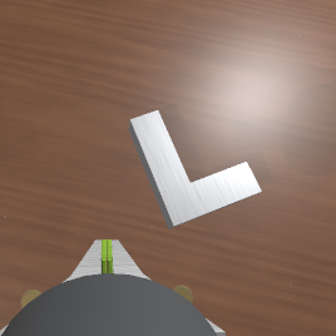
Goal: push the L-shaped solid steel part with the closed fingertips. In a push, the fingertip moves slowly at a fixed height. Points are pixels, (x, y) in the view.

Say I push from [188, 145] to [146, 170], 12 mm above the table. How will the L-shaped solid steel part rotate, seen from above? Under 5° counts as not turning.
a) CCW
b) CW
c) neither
a
